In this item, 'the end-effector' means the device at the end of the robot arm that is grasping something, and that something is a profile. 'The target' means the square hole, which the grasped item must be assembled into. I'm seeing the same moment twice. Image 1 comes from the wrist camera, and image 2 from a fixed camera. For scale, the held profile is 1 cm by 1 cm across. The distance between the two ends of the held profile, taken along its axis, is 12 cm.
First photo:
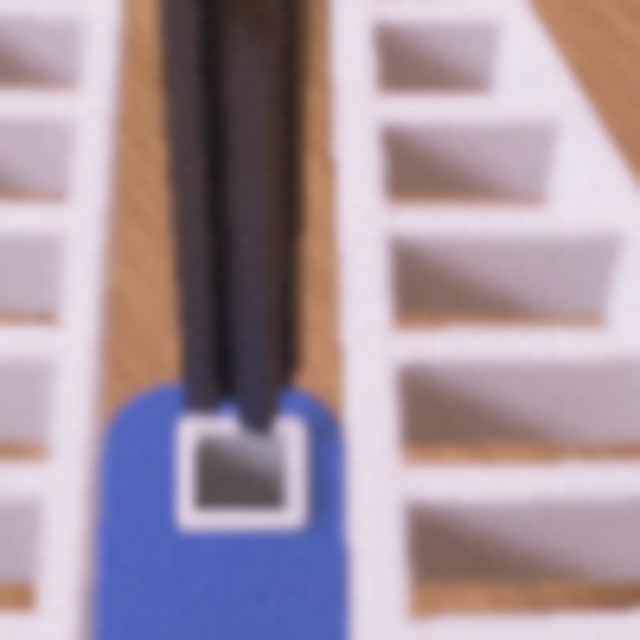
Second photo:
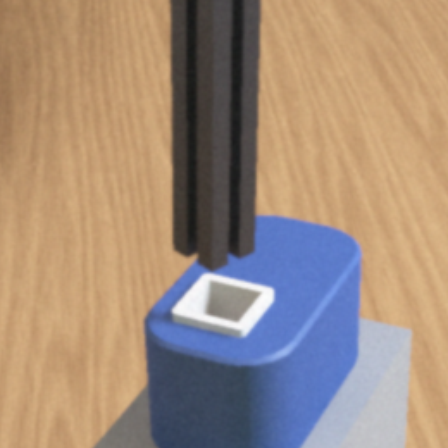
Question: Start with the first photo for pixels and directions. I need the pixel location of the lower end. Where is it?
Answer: x=243, y=389
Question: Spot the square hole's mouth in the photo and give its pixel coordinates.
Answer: x=241, y=470
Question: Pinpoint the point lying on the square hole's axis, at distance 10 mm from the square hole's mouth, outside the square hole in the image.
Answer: x=242, y=423
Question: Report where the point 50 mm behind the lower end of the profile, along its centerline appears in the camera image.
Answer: x=236, y=89
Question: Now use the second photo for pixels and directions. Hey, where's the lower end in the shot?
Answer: x=213, y=251
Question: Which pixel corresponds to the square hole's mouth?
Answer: x=223, y=300
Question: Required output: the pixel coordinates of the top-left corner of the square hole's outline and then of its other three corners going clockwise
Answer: x=209, y=279, x=263, y=291, x=238, y=323, x=182, y=309
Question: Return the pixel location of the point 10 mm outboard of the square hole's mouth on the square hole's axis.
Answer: x=222, y=253
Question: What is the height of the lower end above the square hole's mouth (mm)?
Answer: 12 mm
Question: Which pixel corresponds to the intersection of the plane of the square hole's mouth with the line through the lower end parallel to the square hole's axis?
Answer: x=215, y=309
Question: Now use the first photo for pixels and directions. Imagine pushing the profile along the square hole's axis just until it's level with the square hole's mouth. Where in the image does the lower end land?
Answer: x=241, y=448
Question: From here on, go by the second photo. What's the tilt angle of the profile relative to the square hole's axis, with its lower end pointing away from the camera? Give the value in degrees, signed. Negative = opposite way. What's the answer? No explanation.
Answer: -1
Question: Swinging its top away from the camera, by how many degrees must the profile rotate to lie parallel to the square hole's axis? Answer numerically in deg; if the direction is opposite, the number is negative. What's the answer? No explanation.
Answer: -1
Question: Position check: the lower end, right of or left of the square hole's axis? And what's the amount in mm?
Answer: left, 1 mm
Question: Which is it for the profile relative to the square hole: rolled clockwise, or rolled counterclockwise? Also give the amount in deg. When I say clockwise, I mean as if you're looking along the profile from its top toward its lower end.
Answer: clockwise, 22 degrees
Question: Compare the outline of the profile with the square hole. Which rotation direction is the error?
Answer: Clockwise
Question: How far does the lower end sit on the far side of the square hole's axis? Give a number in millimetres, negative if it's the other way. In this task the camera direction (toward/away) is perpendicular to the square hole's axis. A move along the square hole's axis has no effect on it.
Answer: -3
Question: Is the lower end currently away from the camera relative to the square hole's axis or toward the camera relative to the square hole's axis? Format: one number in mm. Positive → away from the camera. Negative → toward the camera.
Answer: -3
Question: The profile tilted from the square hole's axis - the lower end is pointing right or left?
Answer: left
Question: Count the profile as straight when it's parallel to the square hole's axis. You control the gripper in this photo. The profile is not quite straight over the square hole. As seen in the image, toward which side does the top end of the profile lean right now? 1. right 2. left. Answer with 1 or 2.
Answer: 1
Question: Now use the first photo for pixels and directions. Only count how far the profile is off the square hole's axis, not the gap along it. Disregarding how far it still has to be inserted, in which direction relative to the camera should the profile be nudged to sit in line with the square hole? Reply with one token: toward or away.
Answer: toward
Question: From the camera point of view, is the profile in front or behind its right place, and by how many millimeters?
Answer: Behind, 3 mm
